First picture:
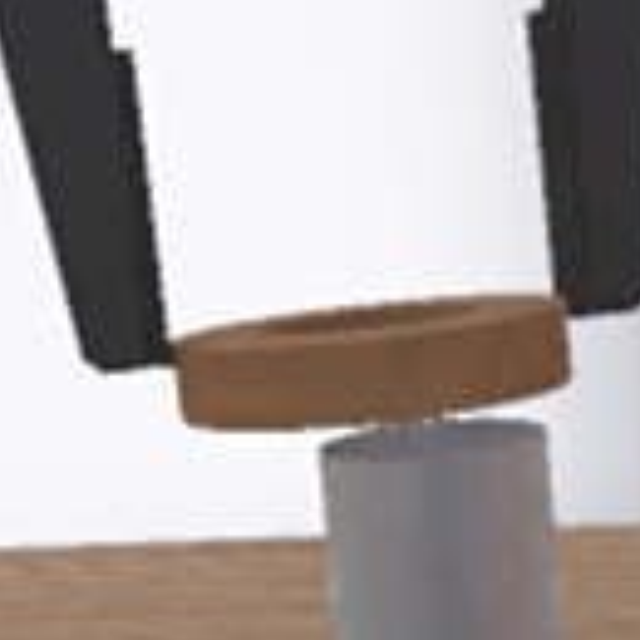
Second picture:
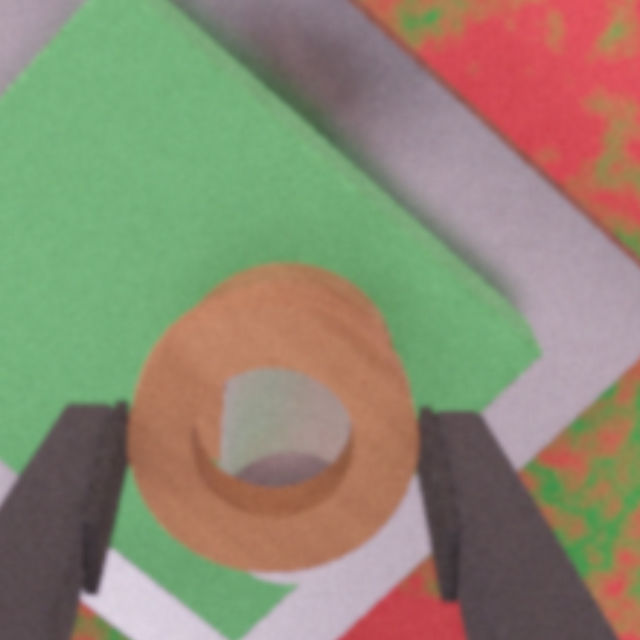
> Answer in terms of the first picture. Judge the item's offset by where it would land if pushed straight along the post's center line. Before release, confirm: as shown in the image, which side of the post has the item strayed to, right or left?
Left

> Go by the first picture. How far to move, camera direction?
18 mm toward the camera.

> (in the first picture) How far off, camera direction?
18 mm too far from the camera.

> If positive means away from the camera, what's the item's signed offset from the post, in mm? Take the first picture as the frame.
+18 mm
